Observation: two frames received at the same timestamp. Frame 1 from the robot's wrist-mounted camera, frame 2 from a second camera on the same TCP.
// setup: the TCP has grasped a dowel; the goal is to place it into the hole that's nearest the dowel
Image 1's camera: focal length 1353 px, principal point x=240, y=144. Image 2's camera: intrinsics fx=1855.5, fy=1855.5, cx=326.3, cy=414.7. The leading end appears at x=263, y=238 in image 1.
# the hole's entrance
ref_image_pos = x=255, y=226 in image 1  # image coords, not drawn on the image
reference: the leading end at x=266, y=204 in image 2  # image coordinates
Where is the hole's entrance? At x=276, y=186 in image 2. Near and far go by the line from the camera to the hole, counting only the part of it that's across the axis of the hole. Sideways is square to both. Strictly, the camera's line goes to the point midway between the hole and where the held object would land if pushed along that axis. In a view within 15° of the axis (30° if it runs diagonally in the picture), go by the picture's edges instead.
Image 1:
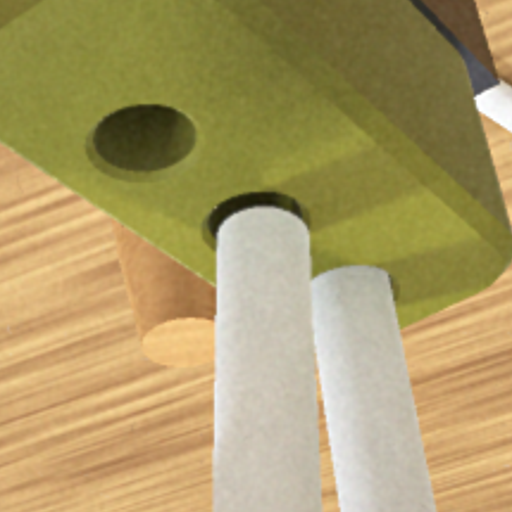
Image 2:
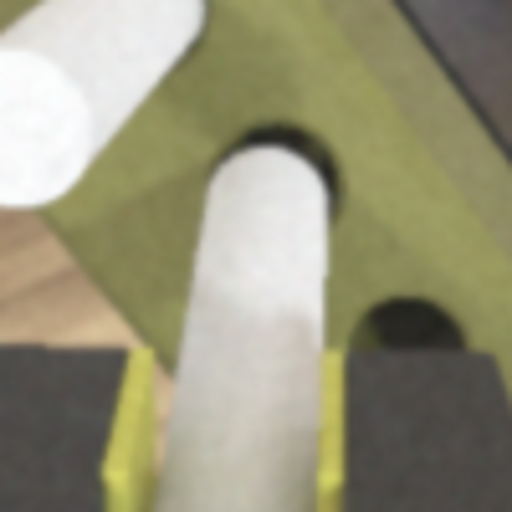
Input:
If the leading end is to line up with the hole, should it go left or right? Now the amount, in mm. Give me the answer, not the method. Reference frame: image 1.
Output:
1 mm left
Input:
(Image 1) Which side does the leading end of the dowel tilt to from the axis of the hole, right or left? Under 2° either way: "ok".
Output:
right
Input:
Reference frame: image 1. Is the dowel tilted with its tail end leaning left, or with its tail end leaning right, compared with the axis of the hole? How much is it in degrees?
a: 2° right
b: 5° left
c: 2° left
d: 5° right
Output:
b
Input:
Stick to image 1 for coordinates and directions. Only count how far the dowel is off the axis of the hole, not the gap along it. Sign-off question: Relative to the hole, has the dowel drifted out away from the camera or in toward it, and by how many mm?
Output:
In toward the camera, 1 mm
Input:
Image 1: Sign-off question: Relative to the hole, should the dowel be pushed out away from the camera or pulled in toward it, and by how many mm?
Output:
Out away from the camera, 1 mm
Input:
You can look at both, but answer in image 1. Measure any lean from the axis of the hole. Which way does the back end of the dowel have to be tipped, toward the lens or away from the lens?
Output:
Away from the lens
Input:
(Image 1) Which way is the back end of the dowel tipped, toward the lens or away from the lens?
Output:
Toward the lens
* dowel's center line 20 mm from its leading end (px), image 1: x=265, y=401
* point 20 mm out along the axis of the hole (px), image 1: x=277, y=394
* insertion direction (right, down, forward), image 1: [-0.09, -0.75, 0.65]
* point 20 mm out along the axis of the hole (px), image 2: x=240, y=265
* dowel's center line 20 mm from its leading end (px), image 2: x=256, y=310
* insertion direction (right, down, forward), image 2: [0.10, -0.39, 0.92]
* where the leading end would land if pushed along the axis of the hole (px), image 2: x=270, y=196
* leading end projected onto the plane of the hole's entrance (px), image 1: x=261, y=221
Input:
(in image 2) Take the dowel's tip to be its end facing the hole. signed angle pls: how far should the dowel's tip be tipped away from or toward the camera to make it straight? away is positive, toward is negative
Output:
+2°
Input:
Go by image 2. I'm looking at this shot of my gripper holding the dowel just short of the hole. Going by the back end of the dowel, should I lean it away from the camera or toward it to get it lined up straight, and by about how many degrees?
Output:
Toward the camera, 2°
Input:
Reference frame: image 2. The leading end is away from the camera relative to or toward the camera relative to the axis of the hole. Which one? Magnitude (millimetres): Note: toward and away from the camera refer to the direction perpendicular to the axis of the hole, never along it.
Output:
1 mm away
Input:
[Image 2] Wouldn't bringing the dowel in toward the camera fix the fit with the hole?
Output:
Yes
